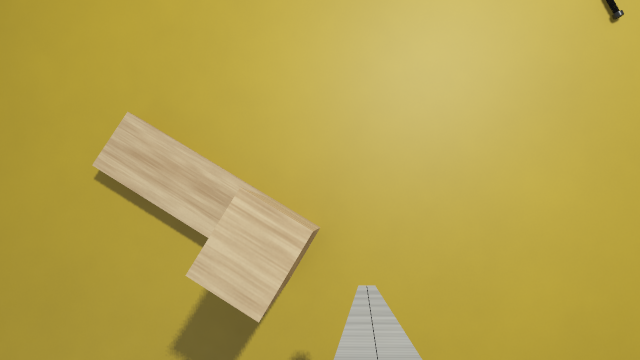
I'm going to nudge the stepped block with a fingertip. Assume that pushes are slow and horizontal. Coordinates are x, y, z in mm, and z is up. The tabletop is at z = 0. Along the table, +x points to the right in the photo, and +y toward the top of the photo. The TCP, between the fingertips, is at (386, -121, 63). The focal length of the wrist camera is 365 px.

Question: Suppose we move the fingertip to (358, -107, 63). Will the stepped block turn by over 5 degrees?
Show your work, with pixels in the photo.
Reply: The push goes from (365, 301) to (275, 256).
In the photo, it goes mostly left.
The center of mass is at (237, 222). Projected to the push's height, it's at (208, 222).
The push's line passes through the center of mass.
Pushing left, through the center of mass, slides it with almost no turn.
Answer: No

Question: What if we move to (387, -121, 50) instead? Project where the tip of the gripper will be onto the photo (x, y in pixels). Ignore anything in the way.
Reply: (362, 292)

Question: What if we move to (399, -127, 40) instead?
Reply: (392, 304)
